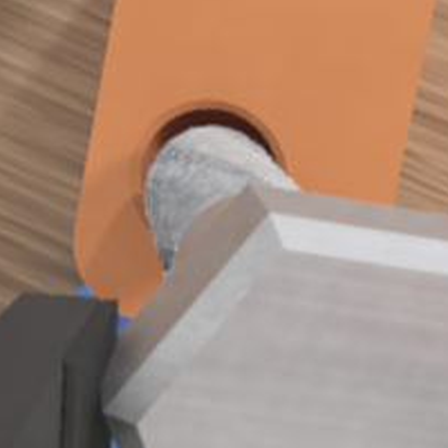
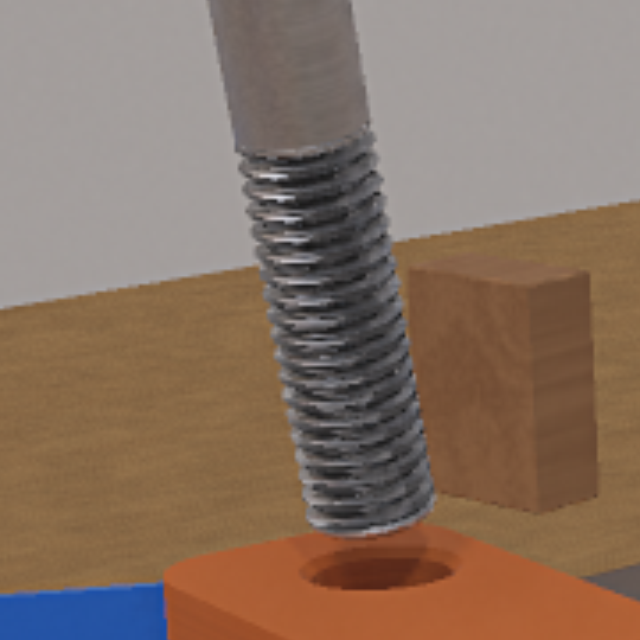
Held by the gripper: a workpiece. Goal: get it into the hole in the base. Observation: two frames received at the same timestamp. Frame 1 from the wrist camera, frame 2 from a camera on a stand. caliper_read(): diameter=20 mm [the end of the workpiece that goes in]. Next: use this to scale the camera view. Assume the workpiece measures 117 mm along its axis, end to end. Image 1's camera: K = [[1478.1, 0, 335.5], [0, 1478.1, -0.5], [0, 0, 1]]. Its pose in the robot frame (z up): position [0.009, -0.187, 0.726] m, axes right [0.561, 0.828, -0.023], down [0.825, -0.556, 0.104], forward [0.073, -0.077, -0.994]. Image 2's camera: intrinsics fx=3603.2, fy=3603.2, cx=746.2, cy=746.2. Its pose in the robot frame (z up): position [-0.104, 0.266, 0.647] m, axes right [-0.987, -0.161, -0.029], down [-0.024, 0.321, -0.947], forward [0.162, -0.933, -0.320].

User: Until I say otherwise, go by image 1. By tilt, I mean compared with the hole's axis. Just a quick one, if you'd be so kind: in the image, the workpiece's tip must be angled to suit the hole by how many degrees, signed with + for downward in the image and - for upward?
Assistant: -4°
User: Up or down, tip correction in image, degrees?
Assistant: Up 4°
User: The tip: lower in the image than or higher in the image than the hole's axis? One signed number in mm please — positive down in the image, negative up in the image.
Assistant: 0
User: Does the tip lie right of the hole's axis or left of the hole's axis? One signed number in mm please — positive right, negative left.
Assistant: 1
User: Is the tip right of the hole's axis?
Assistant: yes
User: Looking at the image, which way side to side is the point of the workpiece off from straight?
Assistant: Left
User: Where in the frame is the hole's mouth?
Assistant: (208, 178)
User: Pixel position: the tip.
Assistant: (210, 190)
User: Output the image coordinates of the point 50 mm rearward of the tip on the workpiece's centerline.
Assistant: (248, 259)
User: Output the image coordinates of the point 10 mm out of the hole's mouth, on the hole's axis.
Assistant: (200, 193)
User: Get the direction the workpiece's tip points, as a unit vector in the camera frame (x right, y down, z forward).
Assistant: [-0.17, -0.03, 0.98]
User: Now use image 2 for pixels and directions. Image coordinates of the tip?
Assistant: (372, 512)
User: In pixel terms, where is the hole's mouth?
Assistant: (381, 567)
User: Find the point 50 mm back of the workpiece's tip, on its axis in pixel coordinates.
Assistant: (314, 196)
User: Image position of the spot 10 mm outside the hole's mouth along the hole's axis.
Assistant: (377, 502)
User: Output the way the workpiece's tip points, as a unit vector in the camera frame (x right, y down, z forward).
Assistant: [0.11, 0.86, 0.49]
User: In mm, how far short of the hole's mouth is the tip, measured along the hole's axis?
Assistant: 9 mm
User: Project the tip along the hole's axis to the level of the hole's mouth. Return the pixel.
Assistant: (376, 569)
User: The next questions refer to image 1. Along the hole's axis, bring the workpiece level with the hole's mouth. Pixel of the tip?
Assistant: (216, 177)
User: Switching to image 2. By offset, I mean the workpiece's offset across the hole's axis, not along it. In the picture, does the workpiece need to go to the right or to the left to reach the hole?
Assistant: It needs to go to the right.
